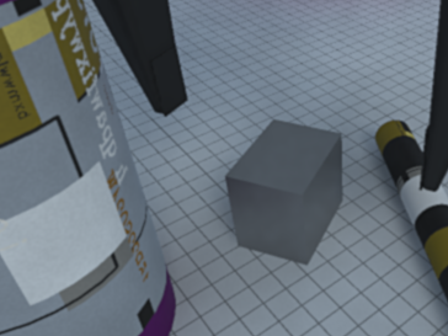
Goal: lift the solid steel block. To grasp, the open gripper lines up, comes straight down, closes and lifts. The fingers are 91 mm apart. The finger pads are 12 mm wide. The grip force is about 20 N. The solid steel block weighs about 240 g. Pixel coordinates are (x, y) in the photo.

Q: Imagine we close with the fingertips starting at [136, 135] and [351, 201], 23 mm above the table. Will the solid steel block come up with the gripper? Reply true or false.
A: true
